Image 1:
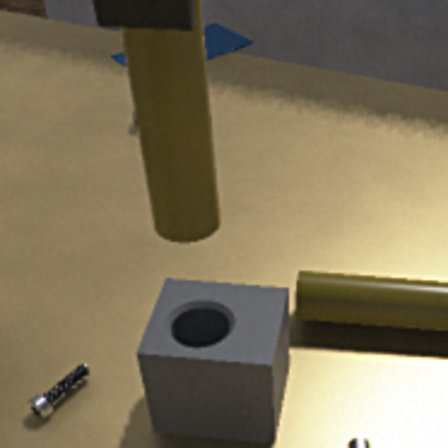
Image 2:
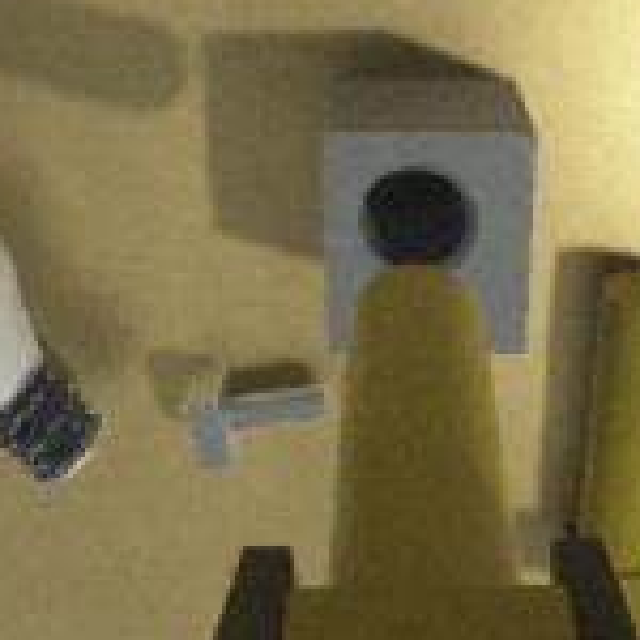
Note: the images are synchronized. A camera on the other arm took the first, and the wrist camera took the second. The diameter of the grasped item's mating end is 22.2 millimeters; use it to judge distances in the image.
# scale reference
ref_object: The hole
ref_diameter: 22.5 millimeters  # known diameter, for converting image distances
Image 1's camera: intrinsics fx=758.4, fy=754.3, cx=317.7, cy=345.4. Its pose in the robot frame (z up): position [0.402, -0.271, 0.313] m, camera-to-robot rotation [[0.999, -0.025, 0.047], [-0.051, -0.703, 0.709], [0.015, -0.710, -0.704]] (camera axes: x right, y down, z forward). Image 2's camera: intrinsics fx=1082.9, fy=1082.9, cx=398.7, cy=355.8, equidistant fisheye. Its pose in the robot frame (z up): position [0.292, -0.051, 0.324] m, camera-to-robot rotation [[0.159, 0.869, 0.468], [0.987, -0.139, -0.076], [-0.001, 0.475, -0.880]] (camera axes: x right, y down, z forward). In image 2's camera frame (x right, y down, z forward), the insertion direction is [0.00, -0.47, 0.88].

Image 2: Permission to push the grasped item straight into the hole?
Yes. It's lined up and straight, so push it straight in.
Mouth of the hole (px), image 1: (200, 323)
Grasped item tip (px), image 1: (187, 222)
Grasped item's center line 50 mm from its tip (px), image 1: (168, 78)
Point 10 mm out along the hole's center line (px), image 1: (197, 303)
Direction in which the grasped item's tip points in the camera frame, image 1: [-0.02, 0.71, 0.70]
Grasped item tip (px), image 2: (416, 325)
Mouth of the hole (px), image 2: (413, 223)
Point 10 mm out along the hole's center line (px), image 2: (413, 241)
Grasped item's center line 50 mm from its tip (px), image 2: (421, 504)
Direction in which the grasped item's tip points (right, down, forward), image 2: [0.00, -0.47, 0.88]
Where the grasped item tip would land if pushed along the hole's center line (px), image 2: (413, 223)
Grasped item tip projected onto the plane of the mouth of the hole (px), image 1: (200, 323)
